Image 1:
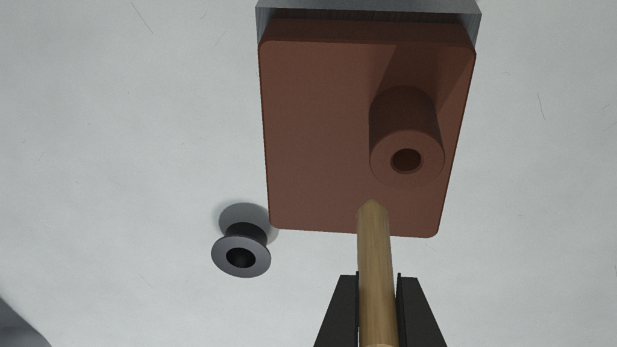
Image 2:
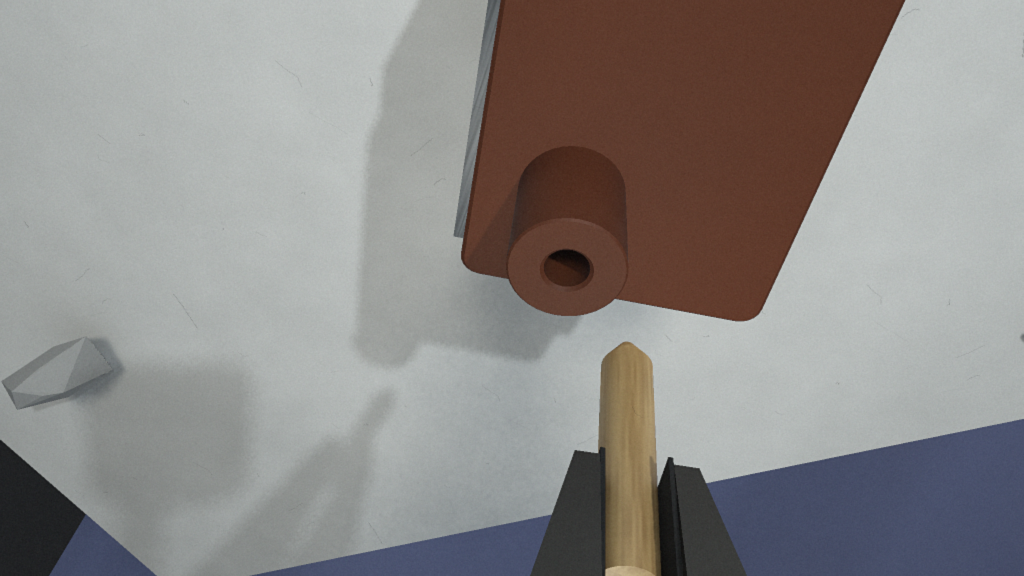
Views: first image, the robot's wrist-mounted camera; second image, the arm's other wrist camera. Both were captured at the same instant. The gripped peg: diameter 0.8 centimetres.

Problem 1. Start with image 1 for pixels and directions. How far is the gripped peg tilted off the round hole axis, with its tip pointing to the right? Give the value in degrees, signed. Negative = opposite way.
-1

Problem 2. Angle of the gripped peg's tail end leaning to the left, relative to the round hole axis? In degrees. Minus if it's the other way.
-1

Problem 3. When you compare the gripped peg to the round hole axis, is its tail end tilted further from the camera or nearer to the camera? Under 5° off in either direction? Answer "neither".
neither

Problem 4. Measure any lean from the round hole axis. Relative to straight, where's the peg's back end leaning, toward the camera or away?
It's leaning away from the camera.

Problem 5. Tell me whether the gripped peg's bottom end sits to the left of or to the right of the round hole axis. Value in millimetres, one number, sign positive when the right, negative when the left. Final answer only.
-10.3

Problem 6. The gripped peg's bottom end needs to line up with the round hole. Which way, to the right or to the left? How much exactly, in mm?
Right, 10.3 mm
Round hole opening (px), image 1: (406, 161)
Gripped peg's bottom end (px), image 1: (371, 202)
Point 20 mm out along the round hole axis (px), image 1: (412, 207)
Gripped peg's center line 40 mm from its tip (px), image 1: (378, 340)
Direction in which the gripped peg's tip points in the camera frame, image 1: [0.06, -0.63, 0.78]
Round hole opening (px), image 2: (566, 270)
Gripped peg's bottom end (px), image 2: (626, 347)
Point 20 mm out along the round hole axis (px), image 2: (562, 346)
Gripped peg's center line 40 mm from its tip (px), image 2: (627, 562)
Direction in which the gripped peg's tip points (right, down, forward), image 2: [0.11, -0.57, 0.81]
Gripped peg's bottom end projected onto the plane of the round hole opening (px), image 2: (624, 278)
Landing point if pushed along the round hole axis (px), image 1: (370, 161)

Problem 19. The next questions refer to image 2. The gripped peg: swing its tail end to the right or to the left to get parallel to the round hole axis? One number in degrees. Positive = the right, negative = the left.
1
